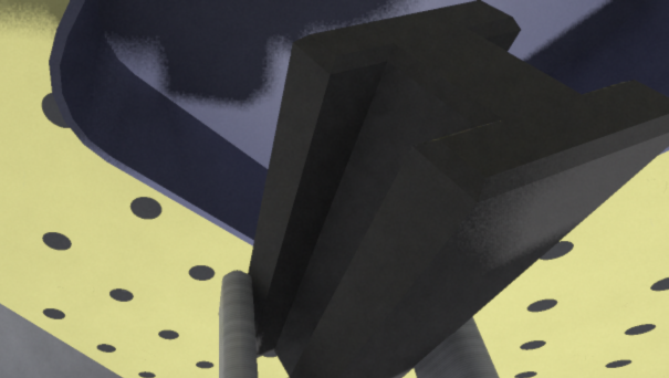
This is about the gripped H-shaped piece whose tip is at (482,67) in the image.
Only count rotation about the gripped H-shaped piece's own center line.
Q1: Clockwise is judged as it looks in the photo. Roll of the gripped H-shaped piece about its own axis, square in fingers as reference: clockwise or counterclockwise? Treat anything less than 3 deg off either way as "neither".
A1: counterclockwise
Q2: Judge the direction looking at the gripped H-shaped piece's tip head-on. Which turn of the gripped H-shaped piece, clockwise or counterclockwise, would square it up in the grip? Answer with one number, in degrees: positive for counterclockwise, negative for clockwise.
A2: -24.8
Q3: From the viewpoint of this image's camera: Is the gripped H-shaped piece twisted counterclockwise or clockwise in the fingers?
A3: counterclockwise
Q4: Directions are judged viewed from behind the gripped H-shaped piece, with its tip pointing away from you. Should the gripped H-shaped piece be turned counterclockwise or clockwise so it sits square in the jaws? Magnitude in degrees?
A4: 24.8 deg counterclockwise
